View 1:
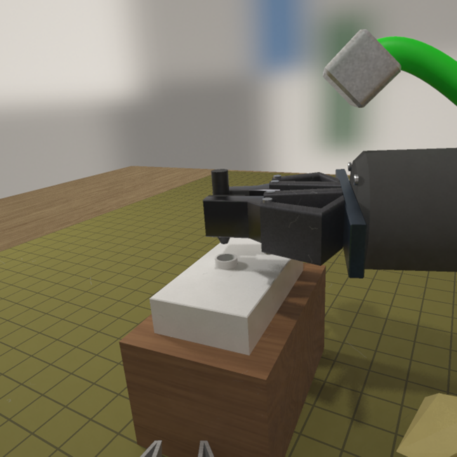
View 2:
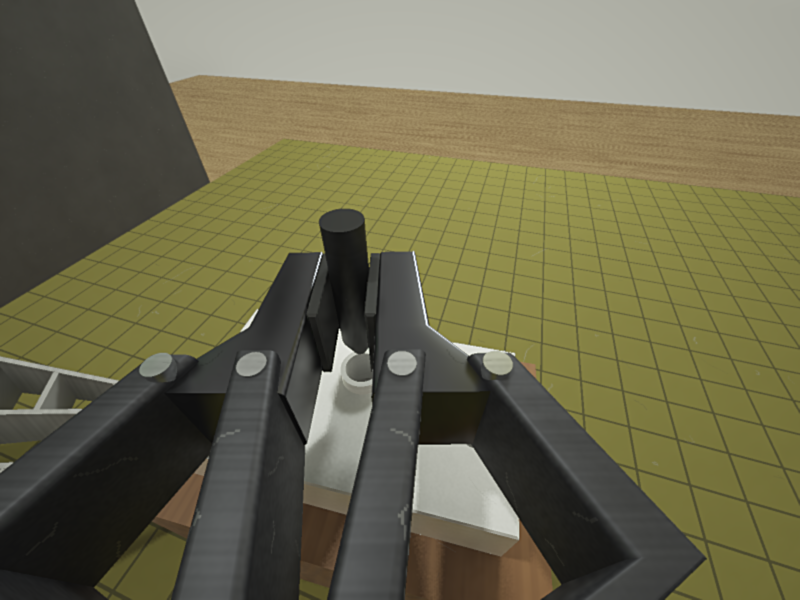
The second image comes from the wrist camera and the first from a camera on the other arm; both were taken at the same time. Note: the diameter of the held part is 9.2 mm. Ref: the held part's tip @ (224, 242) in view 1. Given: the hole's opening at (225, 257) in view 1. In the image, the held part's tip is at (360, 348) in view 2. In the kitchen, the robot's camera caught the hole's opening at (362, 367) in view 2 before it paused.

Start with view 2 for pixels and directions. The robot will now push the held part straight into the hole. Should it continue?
Yes. It's lined up and straight, so slide it straight in.
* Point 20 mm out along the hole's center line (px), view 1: (223, 224)
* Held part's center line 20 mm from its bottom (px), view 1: (222, 209)
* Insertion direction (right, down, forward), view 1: [0.06, 0.95, 0.32]
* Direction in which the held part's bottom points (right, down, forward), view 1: [0.06, 0.95, 0.32]
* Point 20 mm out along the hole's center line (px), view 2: (356, 322)
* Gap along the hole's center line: 9 mm
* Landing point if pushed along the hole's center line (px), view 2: (362, 366)
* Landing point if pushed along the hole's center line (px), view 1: (225, 257)
